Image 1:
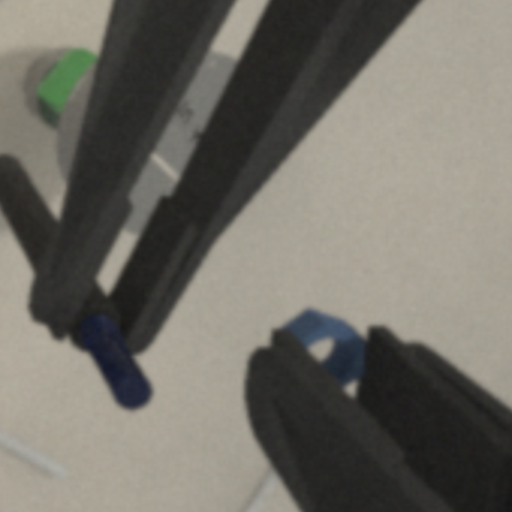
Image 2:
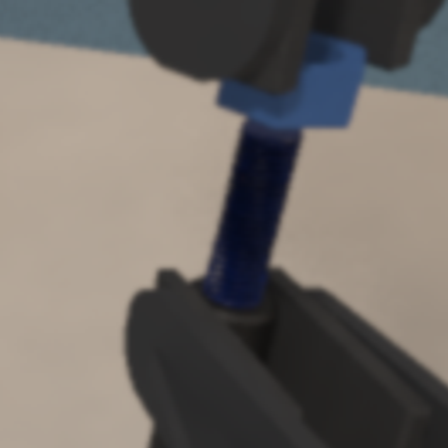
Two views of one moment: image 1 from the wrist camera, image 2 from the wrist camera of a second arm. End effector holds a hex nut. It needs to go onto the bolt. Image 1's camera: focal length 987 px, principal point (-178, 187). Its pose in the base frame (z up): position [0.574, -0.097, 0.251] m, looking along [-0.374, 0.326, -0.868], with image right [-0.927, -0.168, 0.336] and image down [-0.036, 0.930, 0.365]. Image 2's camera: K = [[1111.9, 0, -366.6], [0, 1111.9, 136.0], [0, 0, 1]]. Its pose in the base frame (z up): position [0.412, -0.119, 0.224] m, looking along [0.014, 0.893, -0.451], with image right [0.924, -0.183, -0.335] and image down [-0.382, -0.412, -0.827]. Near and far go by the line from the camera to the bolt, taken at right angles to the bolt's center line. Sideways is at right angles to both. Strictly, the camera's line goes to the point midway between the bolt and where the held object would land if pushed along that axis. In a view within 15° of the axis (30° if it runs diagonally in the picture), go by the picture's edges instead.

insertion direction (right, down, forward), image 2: [0.02, 0.91, 0.42]
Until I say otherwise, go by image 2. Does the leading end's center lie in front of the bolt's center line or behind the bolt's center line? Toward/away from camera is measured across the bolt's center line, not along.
in front
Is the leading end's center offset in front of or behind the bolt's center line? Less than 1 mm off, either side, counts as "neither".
in front
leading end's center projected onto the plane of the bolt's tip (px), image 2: (251, 224)
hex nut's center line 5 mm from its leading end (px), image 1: (326, 362)
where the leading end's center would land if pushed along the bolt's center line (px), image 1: (270, 306)
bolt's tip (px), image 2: (272, 127)
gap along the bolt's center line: 11 mm
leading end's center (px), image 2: (280, 106)
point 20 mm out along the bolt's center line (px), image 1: (182, 476)
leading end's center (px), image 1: (307, 343)
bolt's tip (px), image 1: (134, 394)
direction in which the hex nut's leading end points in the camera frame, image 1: [-0.02, -0.33, 0.95]
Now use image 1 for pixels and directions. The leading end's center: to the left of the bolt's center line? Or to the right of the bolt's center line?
right
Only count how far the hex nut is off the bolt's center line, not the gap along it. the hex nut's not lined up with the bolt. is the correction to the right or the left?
to the left
